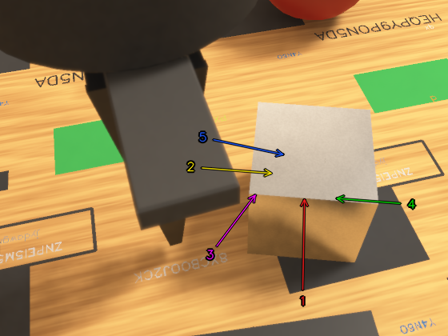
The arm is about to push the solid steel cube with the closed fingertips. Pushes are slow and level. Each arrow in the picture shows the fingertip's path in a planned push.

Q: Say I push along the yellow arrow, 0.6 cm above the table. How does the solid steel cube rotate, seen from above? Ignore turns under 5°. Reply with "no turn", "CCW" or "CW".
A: CW
